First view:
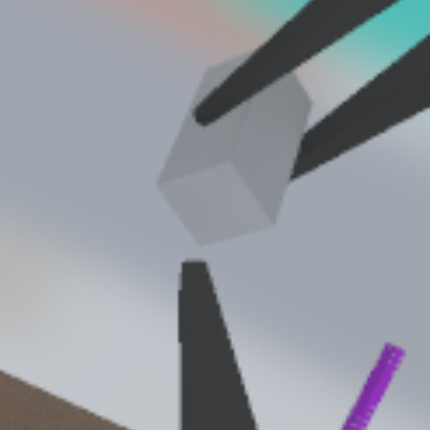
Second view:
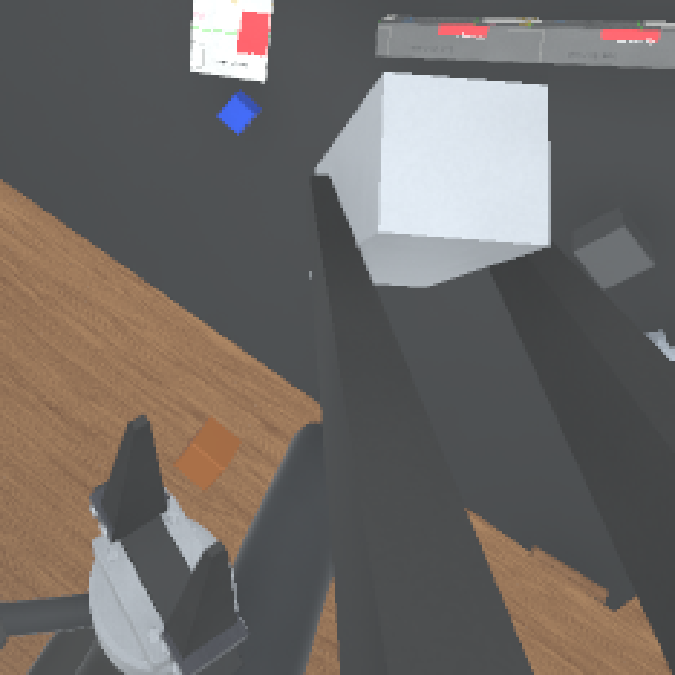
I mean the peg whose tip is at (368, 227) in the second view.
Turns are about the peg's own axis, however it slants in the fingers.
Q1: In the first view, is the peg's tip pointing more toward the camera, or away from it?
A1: toward
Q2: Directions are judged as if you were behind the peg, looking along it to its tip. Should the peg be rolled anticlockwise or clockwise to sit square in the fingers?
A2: anticlockwise
